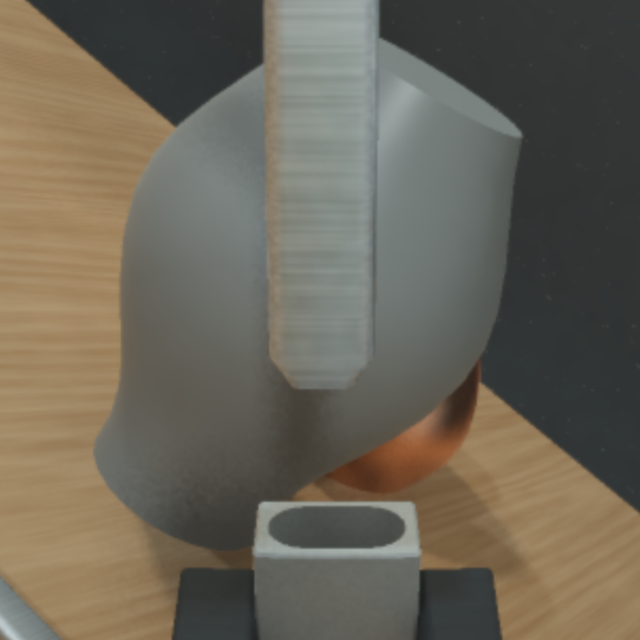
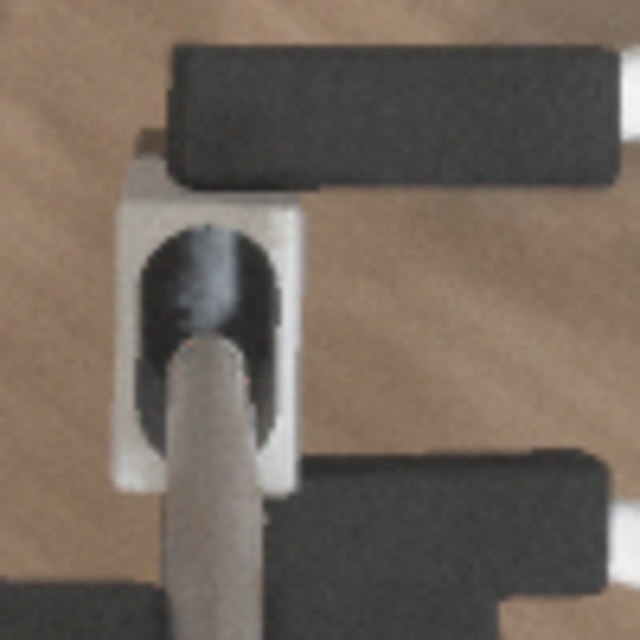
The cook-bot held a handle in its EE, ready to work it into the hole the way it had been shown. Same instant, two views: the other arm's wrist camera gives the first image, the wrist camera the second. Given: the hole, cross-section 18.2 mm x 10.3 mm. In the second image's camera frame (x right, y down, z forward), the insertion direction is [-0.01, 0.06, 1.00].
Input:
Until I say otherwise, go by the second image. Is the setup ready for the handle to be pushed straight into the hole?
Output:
Yes. It's lined up and straight, so guide it straight in.
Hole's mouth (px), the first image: (336, 526)
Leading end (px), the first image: (322, 383)
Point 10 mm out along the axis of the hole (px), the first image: (336, 461)
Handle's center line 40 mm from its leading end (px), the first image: (321, 62)
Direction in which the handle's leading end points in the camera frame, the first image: [0.00, 0.96, 0.29]
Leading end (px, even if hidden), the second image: (207, 422)
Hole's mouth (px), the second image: (207, 350)
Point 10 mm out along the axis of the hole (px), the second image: (207, 370)
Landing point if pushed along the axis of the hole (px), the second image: (207, 375)
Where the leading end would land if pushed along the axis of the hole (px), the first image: (322, 526)
